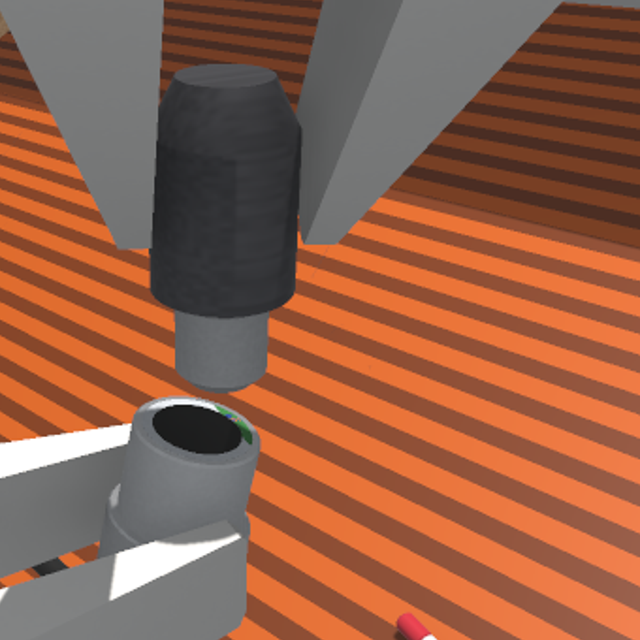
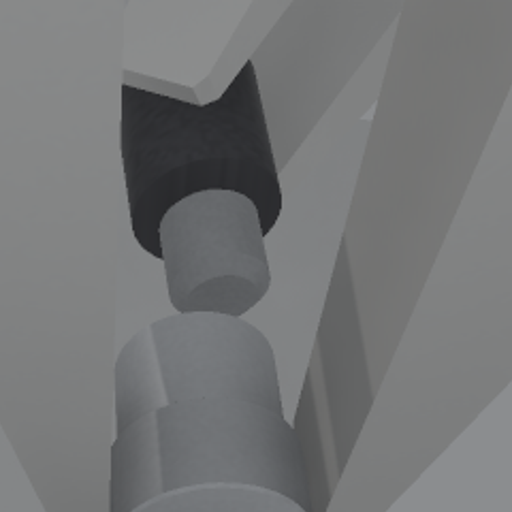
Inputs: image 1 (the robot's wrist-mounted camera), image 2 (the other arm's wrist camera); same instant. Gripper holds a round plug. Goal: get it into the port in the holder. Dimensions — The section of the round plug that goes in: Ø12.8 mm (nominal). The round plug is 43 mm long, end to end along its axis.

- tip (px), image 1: (220, 377)
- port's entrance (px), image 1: (197, 428)
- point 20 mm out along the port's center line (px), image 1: (223, 307)
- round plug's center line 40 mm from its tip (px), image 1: (224, 97)
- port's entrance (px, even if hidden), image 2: (193, 369)
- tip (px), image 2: (221, 299)
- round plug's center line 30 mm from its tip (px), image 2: (190, 124)
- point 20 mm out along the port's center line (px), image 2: (182, 259)
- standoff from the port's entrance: 11 mm
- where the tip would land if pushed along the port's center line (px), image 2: (229, 363)
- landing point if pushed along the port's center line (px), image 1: (205, 445)

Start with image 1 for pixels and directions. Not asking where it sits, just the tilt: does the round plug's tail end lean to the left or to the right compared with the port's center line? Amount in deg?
left, 10°

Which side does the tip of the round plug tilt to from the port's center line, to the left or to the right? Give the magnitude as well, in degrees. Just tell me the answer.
right, 10°

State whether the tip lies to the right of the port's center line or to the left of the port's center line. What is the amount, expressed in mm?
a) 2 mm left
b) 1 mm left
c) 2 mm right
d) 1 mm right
c

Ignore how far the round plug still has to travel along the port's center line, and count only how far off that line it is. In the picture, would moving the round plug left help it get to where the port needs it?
Yes

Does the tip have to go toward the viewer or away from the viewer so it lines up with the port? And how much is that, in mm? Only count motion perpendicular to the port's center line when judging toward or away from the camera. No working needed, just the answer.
away, 4 mm

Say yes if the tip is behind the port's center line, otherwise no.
no

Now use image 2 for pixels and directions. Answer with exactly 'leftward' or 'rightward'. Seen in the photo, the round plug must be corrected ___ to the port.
leftward

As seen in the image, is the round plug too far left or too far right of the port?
Too far right
